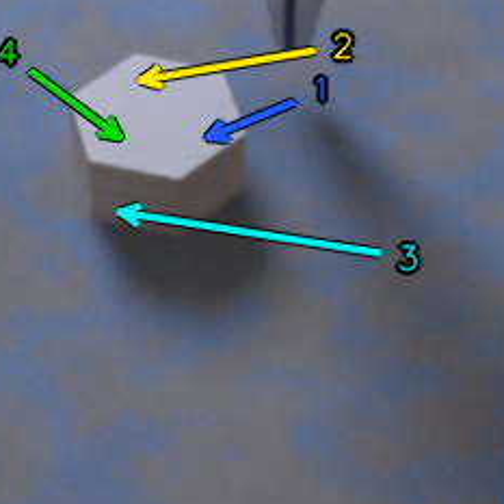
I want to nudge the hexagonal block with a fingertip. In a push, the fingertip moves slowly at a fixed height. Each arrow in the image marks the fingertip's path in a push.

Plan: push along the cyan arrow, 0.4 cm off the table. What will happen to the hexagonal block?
It slides, and turns clockwise by about 40° (seen from above).
